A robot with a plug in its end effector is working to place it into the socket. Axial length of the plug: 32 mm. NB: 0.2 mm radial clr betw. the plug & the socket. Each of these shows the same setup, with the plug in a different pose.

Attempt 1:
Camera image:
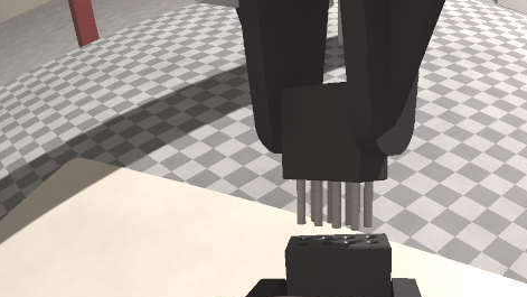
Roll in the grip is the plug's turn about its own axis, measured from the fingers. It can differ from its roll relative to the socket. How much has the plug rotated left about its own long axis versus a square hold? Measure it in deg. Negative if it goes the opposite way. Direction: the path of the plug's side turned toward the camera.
0

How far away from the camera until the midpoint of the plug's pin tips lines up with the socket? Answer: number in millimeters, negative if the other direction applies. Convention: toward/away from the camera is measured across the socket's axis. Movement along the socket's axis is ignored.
-2

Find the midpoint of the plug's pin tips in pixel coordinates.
[334, 225]

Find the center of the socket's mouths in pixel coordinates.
[338, 240]

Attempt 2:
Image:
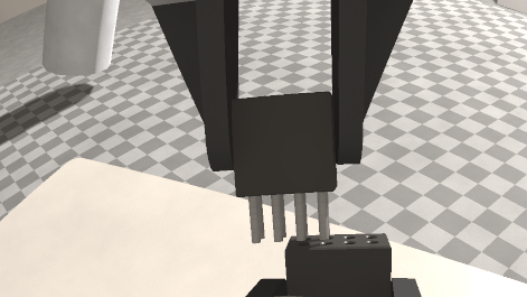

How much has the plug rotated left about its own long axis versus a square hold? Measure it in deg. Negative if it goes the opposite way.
7

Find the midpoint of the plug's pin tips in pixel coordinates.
[291, 238]

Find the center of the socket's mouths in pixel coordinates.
[338, 240]
